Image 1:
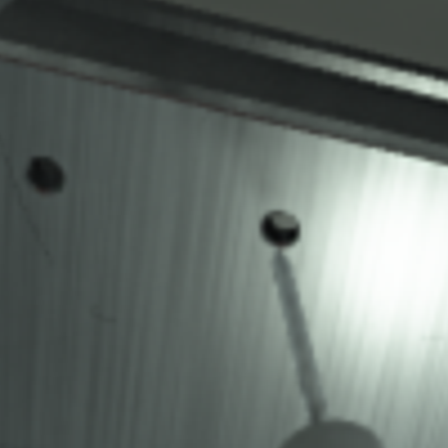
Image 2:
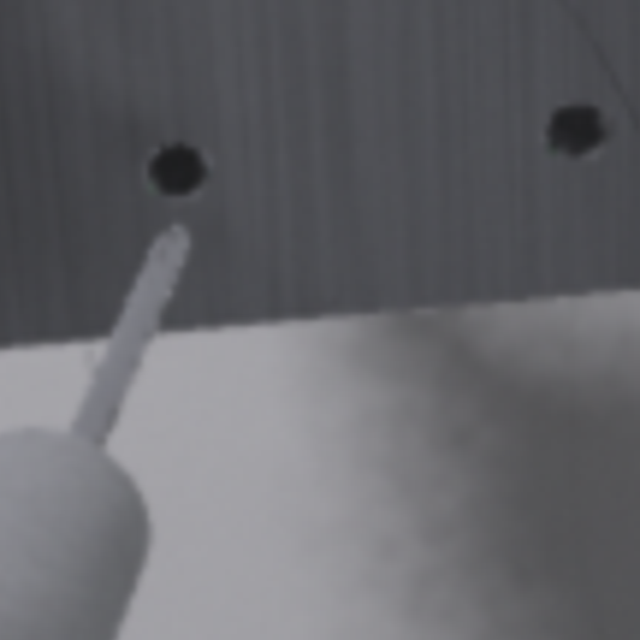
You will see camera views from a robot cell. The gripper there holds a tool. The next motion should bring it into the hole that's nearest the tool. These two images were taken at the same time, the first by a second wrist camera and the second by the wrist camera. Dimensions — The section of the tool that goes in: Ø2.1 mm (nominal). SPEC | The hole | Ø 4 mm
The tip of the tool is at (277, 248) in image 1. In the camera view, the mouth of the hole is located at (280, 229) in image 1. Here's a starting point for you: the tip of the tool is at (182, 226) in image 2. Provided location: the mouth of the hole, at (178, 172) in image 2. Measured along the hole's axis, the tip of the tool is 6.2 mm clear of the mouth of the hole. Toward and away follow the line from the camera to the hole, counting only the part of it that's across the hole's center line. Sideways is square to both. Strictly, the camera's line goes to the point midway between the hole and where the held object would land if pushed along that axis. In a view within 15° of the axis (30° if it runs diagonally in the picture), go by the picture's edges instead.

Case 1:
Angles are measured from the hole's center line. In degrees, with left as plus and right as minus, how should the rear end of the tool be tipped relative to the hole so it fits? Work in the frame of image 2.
-16.7°

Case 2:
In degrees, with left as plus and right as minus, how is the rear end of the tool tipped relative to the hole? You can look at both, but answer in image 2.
+16.7°

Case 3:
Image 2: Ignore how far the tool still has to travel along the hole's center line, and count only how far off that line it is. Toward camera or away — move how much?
0.7 mm toward the camera.

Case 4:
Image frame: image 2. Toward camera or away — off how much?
0.7 mm away from the camera.
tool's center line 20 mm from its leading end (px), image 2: (118, 368)
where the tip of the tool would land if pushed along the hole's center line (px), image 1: (286, 224)
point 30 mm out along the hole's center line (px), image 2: (248, 408)
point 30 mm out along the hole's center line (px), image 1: (227, 361)
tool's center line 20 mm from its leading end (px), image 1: (303, 356)

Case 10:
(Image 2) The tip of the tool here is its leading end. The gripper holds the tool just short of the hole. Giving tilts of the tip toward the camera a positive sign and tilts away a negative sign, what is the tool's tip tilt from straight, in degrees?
-7.1°

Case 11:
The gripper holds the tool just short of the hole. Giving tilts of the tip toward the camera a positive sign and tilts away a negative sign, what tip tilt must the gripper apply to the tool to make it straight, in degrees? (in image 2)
+7.1°
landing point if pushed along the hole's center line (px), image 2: (169, 184)

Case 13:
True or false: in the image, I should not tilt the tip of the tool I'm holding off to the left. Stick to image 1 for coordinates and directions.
True

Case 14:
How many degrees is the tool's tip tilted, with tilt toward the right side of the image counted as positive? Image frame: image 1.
-18.1°

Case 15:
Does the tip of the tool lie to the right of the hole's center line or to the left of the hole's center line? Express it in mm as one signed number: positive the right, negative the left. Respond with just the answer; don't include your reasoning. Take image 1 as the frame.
0.4
